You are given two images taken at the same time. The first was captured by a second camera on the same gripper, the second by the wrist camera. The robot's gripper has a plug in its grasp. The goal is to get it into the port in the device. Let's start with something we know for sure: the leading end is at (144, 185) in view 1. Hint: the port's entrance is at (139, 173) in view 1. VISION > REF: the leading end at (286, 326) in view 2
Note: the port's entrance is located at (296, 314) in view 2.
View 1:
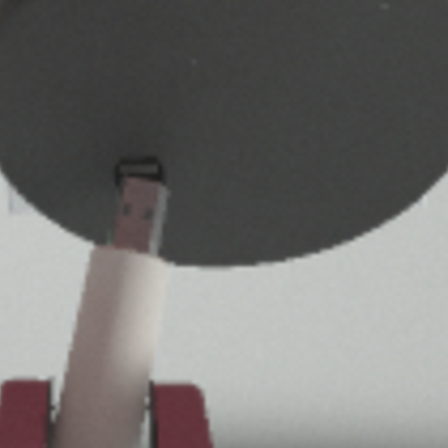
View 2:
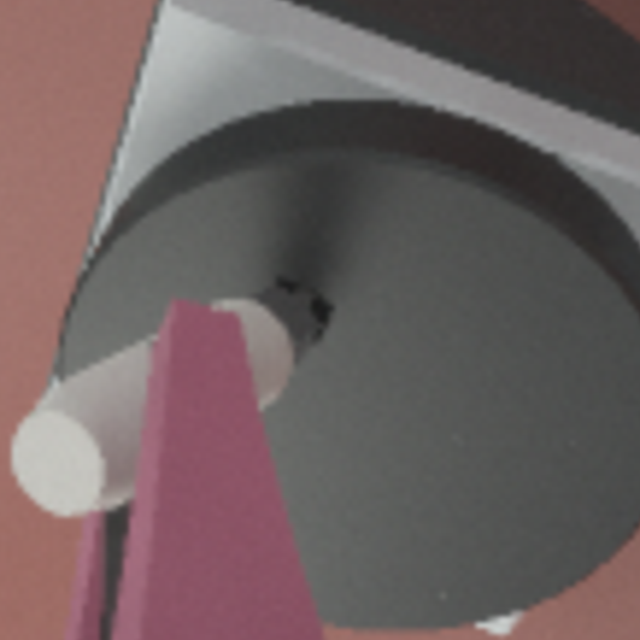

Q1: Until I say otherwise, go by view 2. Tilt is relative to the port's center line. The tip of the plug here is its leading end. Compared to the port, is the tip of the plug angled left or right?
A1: Right.

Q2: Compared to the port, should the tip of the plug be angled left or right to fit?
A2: Left.

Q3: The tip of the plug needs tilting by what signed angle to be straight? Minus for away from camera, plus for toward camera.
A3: +16°
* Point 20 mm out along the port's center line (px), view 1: (143, 277)
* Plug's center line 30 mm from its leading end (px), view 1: (107, 378)
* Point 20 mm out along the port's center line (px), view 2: (265, 418)
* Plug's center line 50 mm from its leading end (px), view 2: (59, 462)
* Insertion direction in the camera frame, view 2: [0.25, -0.65, 0.72]
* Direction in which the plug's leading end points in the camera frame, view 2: [0.49, -0.32, 0.81]
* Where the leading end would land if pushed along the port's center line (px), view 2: (289, 316)
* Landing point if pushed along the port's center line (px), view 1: (143, 175)

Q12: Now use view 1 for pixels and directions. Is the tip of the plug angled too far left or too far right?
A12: Too far right

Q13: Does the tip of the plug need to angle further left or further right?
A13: Further left
